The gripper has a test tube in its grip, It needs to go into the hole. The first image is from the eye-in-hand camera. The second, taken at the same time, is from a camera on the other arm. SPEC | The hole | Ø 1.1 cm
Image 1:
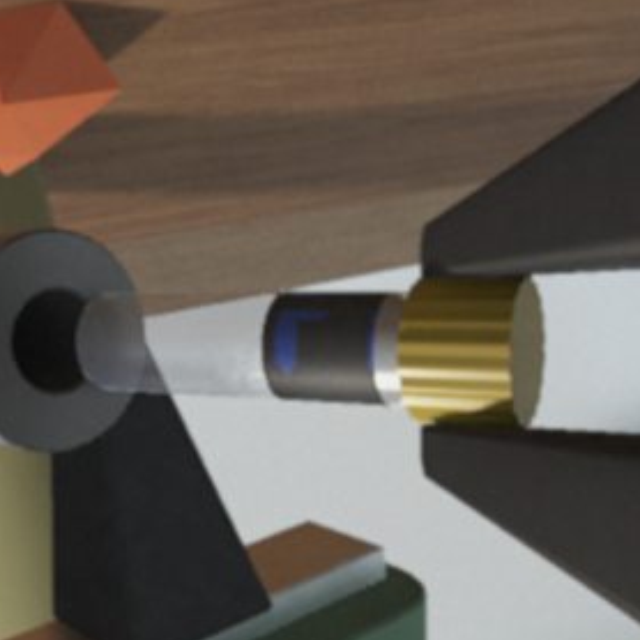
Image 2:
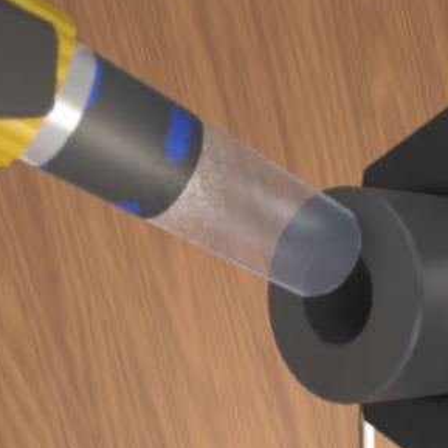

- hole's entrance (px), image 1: [58, 340]
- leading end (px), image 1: [102, 341]
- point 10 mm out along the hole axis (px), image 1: [111, 343]
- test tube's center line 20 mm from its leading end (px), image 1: [266, 345]
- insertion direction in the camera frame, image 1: [-0.62, -0.02, 0.79]
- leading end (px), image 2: [326, 253]
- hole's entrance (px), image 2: [333, 295]
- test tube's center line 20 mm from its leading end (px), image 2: [183, 175]
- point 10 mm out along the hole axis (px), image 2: [261, 295]
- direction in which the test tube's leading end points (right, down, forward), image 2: [0.76, 0.33, 0.56]
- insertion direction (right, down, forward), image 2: [0.84, 0.00, 0.54]
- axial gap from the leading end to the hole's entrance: 1.7 mm
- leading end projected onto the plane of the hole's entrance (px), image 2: [338, 254]
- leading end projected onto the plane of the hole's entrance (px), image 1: [93, 340]
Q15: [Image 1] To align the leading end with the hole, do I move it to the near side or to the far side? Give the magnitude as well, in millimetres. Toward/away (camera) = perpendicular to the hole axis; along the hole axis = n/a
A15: 4.6 mm to the near side
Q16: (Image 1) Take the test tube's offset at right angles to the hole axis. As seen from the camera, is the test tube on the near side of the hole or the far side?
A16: far
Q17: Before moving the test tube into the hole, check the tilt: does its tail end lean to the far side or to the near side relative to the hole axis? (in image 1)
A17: far side
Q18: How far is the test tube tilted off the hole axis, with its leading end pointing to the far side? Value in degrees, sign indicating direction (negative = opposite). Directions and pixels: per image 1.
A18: -20
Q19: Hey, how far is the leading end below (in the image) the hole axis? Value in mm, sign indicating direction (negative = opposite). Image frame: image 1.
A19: -0.2
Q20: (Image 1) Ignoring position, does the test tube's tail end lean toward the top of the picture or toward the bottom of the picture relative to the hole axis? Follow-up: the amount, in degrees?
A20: 1° up
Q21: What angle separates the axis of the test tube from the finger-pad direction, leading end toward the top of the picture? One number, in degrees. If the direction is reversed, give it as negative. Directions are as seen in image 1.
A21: 1
